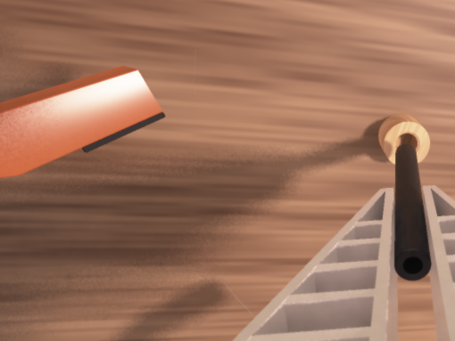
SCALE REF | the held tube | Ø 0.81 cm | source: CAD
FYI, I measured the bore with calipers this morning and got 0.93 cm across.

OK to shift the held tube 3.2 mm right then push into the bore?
Not yet. Tilt the held tube's tail end 11° right, pivoting on its leading end. Then make that move, and slide it straight in.
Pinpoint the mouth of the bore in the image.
(407, 144)
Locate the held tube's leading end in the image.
(405, 153)
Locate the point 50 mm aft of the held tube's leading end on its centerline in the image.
(409, 206)
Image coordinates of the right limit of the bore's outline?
(418, 143)
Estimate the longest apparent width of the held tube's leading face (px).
21 px
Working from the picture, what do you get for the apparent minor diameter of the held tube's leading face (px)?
20 px
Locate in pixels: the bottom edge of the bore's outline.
(407, 155)
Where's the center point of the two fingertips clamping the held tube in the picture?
(409, 211)
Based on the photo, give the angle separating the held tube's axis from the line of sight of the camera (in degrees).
17°
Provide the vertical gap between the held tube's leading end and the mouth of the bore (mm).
12.7 mm
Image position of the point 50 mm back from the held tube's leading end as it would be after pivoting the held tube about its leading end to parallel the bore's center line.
(442, 205)
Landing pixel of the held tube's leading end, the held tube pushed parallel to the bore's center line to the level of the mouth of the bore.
(399, 144)
